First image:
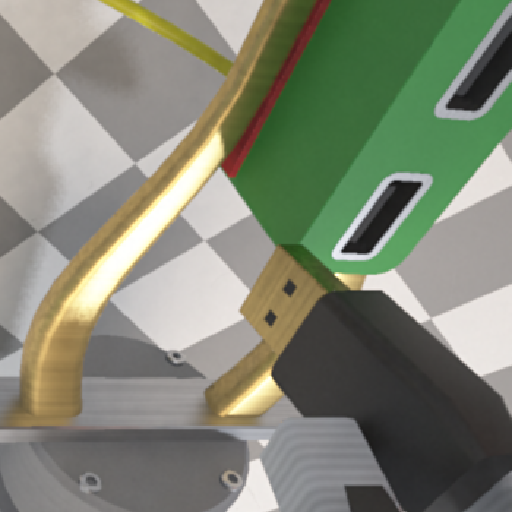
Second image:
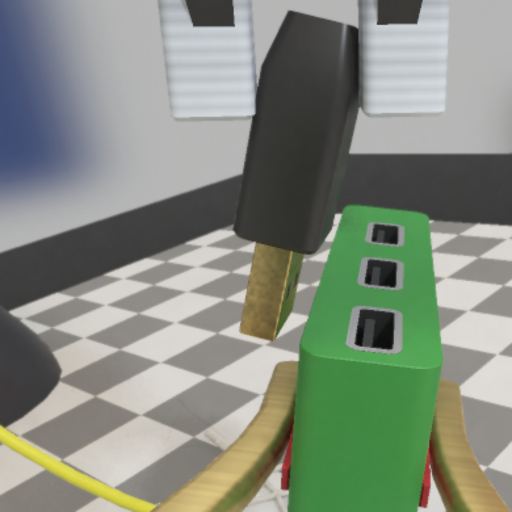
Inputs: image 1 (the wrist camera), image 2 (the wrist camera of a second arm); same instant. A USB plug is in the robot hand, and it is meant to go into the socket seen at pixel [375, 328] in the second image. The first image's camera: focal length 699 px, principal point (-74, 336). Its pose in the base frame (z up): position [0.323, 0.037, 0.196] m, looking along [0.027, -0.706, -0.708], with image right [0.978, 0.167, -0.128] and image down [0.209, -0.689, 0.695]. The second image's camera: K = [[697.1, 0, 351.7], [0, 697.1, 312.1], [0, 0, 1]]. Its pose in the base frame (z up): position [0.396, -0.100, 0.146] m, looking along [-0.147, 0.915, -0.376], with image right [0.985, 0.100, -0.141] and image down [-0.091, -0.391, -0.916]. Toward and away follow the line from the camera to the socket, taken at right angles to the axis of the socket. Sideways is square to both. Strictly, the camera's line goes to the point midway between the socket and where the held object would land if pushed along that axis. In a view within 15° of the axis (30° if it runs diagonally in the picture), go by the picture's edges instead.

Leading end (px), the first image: (269, 278)
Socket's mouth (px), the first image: (379, 218)
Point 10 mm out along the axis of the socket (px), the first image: (421, 265)
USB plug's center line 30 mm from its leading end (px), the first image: (423, 438)
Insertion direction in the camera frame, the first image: [-0.11, -0.72, 0.68]
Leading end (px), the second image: (266, 322)
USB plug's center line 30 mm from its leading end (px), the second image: (314, 84)
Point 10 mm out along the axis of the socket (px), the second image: (383, 262)
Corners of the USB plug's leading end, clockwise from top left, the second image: (260, 303), (292, 311), (273, 342), (238, 333)
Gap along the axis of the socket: 3.2 mm
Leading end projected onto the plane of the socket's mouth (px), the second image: (265, 344)
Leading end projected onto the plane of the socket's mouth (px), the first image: (259, 263)
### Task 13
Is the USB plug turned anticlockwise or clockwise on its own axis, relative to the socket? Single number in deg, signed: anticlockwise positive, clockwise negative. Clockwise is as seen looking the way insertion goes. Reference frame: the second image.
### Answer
-3
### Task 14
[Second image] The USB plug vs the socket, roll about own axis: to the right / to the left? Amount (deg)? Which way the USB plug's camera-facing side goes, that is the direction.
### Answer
Left, 3°
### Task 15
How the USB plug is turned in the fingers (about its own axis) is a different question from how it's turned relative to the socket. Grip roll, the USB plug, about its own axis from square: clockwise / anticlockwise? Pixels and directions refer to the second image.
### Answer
Clockwise
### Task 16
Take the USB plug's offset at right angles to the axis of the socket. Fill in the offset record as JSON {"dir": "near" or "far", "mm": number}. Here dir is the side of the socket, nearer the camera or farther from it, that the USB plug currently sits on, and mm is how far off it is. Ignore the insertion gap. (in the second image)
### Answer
{"dir": "near", "mm": 7.9}
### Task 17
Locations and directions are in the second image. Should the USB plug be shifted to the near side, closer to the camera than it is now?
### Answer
No
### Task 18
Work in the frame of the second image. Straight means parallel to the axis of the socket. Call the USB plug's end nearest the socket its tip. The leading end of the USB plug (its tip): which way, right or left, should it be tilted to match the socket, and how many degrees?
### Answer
Right, 7°
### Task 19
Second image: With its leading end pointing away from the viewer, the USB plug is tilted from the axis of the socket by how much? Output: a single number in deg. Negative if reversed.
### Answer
-4
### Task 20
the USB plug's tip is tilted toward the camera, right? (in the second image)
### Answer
yes
